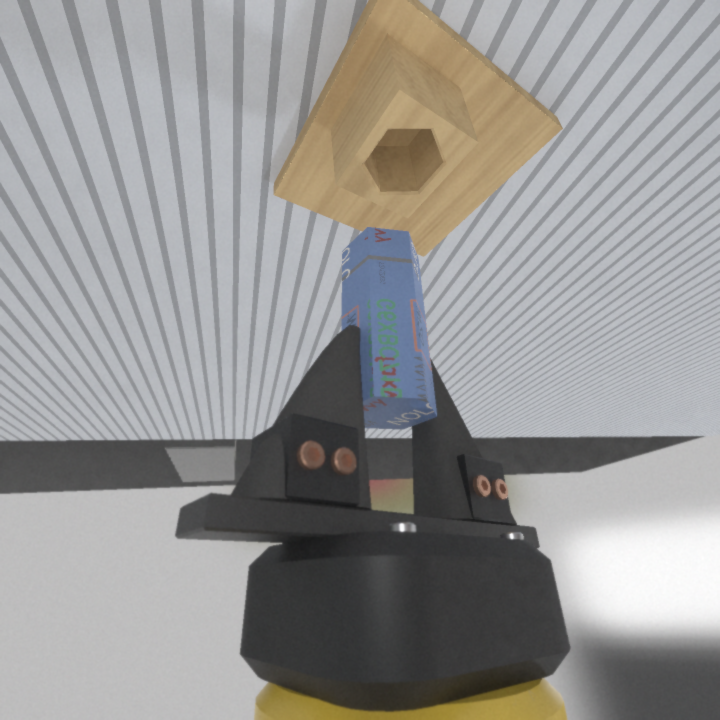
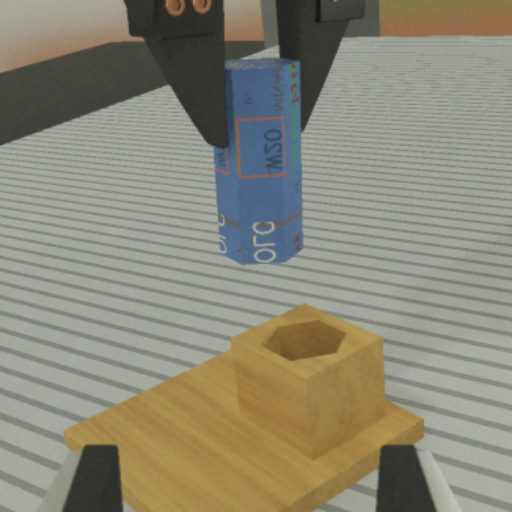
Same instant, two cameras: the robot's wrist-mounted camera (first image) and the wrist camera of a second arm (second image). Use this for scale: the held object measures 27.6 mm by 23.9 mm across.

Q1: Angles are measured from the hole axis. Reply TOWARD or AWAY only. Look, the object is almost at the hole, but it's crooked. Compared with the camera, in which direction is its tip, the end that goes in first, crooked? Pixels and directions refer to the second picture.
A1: TOWARD
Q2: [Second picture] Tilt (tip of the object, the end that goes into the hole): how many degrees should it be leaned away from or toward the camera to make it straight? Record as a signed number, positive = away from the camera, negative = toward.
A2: 3°
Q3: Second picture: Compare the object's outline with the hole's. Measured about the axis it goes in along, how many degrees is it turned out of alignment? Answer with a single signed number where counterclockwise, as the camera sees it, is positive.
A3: -6 degrees
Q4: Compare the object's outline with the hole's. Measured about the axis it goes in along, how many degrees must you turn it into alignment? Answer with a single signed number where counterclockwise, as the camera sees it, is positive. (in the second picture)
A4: +6 degrees
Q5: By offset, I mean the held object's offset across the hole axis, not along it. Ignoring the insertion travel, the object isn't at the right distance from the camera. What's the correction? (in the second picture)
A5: Bring it closer to the camera.
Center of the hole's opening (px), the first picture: (404, 164)
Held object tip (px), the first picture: (380, 254)
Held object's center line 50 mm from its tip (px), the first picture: (388, 383)
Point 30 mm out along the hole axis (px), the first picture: (417, 228)
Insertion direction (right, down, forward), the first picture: [-0.09, -0.89, 0.45]
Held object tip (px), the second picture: (261, 251)
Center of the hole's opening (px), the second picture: (305, 337)
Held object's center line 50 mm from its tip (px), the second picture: (255, 96)
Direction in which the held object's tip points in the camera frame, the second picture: [0.05, 0.91, 0.41]
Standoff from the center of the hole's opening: 26.0 mm
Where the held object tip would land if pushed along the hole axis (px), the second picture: (269, 320)
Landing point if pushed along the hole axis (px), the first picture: (373, 202)
